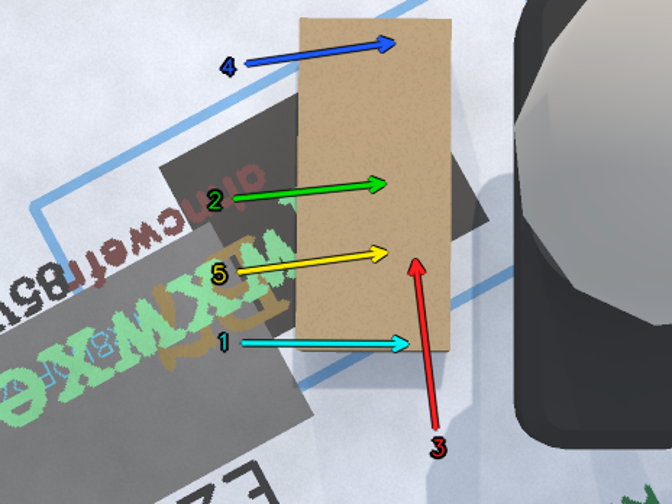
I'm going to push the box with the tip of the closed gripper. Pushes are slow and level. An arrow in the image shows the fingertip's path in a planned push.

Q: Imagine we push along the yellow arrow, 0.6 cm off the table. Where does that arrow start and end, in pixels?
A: From [239, 272] to [384, 252]

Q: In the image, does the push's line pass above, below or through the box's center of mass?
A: Below it

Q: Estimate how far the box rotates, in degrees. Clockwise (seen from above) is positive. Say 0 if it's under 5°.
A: -21
